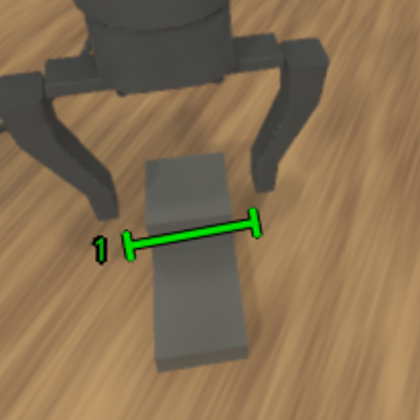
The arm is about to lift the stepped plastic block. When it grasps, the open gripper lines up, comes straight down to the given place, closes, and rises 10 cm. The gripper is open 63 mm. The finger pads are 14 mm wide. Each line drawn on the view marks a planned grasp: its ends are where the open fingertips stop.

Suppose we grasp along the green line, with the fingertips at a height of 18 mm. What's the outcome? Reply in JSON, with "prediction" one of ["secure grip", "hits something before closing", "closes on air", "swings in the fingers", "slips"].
{"prediction": "secure grip"}
